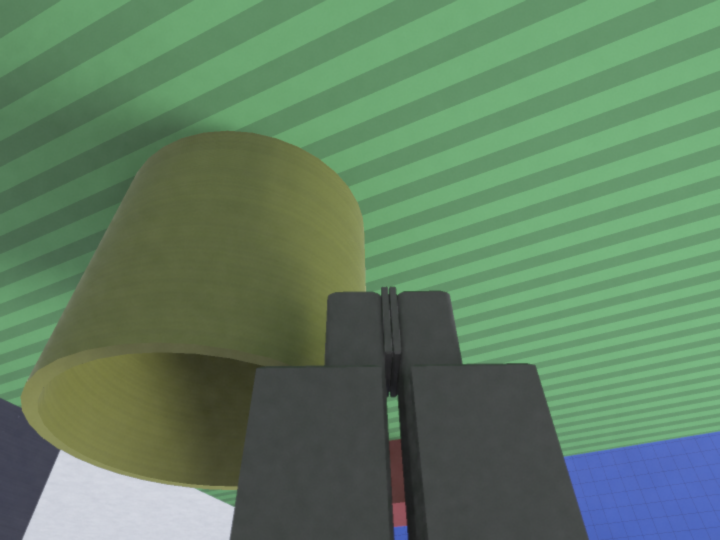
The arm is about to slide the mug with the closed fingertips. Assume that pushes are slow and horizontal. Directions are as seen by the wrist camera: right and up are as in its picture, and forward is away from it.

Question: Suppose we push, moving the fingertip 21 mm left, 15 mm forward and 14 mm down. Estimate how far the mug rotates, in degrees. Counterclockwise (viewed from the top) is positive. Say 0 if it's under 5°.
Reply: 0

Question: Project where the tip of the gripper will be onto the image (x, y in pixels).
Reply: (299, 362)

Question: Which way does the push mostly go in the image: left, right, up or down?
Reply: left

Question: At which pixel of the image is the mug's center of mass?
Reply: (246, 308)

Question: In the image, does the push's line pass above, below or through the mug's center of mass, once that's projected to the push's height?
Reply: Through it

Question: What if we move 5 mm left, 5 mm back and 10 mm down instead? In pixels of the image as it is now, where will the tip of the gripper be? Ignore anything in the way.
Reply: (362, 362)

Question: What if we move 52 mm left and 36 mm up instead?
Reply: (150, 149)

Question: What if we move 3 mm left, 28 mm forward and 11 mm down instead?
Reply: (371, 341)

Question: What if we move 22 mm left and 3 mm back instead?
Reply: (282, 312)

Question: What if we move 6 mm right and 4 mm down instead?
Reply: (414, 329)

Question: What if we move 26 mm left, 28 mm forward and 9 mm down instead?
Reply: (288, 334)

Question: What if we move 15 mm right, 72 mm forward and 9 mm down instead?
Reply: (415, 319)

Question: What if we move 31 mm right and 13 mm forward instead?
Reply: (510, 306)
